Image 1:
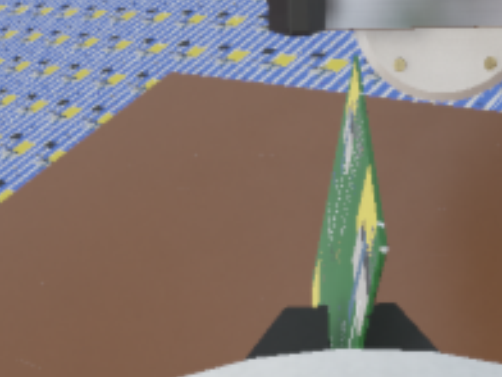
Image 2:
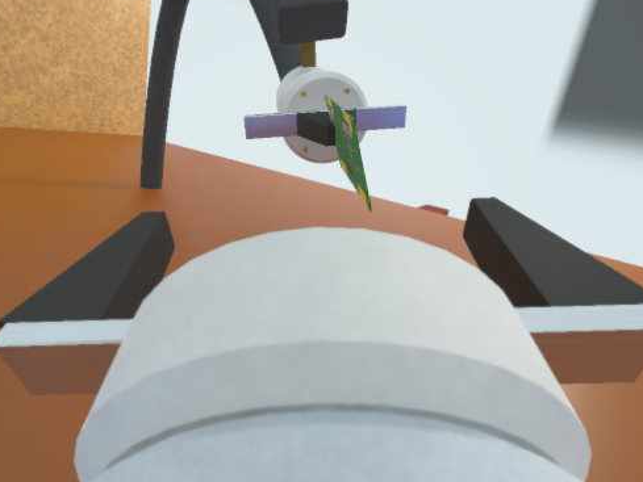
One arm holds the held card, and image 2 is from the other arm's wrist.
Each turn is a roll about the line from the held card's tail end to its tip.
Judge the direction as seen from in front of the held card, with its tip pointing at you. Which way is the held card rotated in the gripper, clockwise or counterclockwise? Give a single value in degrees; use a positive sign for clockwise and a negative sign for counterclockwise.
-12

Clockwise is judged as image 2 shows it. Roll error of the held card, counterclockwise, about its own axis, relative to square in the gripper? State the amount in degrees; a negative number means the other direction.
12

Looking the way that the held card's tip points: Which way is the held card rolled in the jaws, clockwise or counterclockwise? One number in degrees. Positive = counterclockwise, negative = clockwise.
-12
